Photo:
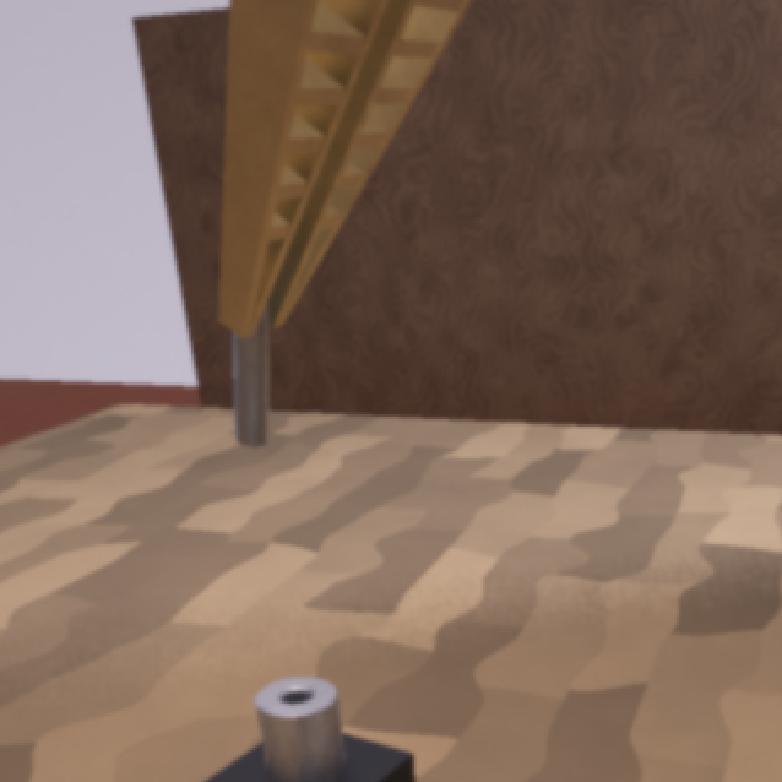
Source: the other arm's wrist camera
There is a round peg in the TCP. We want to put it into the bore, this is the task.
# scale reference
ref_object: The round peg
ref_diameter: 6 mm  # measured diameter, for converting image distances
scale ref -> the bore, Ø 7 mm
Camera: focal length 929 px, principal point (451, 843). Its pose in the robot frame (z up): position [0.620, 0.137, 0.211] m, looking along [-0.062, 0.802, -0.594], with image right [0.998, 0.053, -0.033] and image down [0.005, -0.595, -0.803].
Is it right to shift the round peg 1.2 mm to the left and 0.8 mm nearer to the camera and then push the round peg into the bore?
Not yet. That move goes the wrong way. Tilt the round peg's upper end 8° to the left and 12° further from the camera, pivoting on its tip. Shift the round peg 1.2 mm to the right and 0.8 mm nearer to the camera. Then slide it straight in.
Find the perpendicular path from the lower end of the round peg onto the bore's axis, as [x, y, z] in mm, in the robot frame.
[1.4, -0.5, 0.0]
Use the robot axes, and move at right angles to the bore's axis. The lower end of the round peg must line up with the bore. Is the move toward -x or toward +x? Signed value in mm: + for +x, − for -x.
1.4
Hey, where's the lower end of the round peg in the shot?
(251, 439)
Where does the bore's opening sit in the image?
(296, 695)
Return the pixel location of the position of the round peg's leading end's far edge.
(251, 432)
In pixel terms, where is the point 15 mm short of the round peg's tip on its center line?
(250, 353)
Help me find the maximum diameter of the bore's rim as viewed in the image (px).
33 px
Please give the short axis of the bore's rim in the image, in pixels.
15 px
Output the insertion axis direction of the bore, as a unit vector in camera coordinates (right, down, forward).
[0.03, 0.80, 0.59]
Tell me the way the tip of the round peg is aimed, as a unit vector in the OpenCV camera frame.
[-0.14, 0.67, 0.72]
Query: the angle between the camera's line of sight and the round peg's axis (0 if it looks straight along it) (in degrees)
65°
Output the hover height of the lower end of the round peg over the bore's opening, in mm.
52.2 mm
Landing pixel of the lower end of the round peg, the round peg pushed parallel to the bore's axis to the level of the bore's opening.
(290, 694)
